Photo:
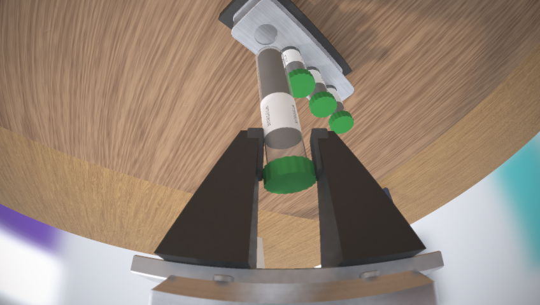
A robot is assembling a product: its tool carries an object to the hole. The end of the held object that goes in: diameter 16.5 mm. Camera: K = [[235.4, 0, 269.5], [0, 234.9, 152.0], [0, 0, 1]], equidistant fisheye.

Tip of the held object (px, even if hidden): (269, 56)
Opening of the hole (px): (266, 34)
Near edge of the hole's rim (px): (263, 24)
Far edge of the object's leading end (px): (271, 65)
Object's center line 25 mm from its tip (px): (274, 83)
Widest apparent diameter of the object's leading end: 25 px
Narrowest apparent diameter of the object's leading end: 20 px
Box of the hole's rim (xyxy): [254, 24, 277, 45]
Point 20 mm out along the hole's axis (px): (268, 45)
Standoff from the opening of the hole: 46.8 mm
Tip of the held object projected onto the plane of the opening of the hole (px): (263, 29)
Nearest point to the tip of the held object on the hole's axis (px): (272, 62)
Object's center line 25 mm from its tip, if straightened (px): (274, 78)
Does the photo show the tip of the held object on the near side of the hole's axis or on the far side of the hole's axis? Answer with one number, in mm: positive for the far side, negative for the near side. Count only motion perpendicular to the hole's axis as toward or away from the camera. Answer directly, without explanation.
-4.7
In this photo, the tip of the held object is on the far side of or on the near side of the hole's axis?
Near side
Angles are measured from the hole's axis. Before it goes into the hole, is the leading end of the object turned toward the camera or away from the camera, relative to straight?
toward
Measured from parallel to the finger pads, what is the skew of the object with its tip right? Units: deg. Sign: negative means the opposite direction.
-7
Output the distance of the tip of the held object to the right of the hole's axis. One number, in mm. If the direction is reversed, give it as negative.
-1.1
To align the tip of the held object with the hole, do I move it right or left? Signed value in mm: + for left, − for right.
-1.1
